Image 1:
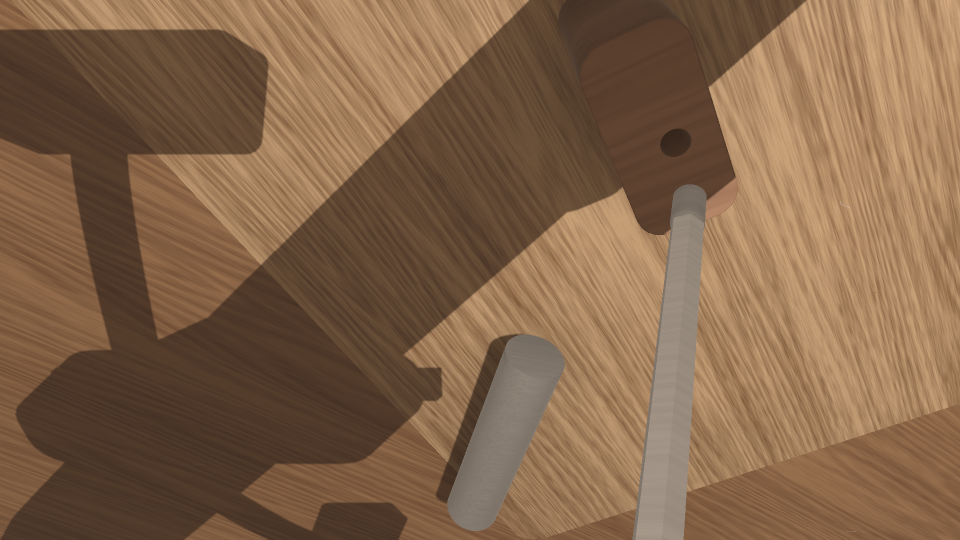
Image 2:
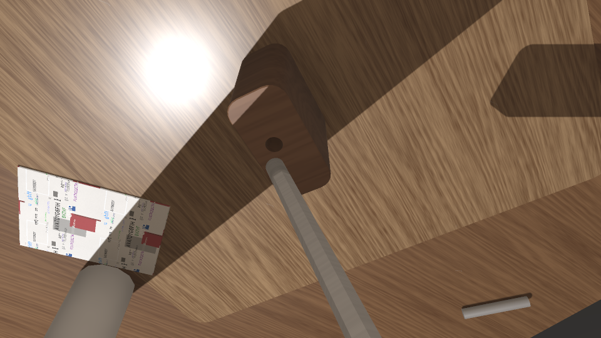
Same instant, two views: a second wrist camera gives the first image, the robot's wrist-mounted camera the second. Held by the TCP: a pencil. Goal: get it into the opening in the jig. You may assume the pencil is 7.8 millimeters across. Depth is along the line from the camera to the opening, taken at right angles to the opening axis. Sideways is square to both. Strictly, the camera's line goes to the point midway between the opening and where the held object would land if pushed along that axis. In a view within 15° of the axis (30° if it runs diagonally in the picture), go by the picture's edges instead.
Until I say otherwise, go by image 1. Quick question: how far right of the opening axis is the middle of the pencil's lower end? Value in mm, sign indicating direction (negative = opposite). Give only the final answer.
-3.1

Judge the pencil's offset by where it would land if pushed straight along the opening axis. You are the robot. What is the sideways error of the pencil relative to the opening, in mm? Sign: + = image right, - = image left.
-3.1 mm

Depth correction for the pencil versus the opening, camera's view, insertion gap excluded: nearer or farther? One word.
nearer

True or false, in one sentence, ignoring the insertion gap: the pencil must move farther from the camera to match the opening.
False, it must not move farther from the camera.

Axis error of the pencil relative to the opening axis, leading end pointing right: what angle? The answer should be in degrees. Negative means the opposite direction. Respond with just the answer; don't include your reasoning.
17.5

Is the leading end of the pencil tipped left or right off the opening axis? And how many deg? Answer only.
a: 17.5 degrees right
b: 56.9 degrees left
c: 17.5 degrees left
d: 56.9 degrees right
a
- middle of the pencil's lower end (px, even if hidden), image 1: [689, 195]
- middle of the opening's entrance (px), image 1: [675, 142]
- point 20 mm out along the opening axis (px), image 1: [695, 177]
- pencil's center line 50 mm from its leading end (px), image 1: [675, 344]
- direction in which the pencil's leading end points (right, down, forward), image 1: [0.28, -0.65, 0.71]
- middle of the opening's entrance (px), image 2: [274, 144]
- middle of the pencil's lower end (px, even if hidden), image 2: [274, 165]
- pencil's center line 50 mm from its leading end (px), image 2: [310, 235]
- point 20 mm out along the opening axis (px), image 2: [271, 169]
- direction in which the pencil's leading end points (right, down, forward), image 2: [-0.28, -0.46, 0.84]
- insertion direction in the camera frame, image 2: [0.00, -0.58, 0.81]
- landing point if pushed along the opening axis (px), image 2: [276, 137]
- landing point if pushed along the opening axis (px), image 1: [668, 155]

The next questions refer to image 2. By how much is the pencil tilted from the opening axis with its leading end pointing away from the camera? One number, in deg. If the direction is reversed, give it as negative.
8.9

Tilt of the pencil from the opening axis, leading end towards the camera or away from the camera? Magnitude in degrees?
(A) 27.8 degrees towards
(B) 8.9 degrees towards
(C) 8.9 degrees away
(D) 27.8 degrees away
C
